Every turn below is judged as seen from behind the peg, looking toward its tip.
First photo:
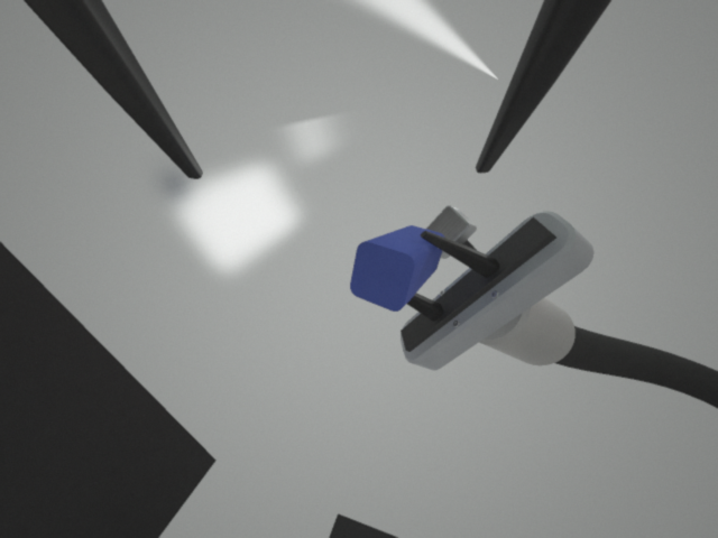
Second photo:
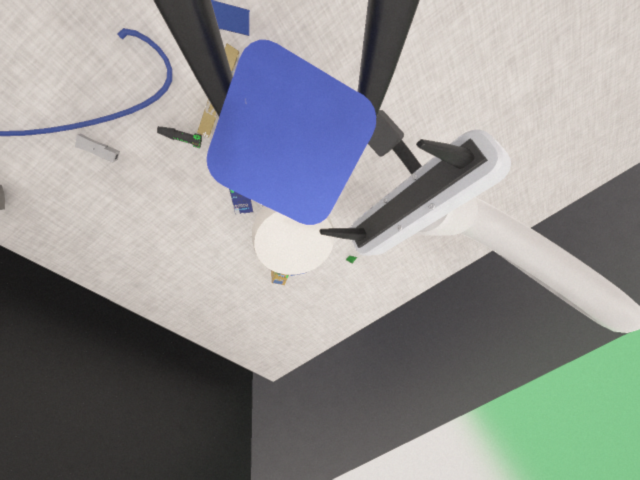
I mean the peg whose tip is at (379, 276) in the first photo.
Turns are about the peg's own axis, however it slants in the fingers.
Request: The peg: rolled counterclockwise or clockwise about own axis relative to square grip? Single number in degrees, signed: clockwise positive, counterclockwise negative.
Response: 28

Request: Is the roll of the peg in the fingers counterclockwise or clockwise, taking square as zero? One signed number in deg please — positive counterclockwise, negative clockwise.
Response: -28
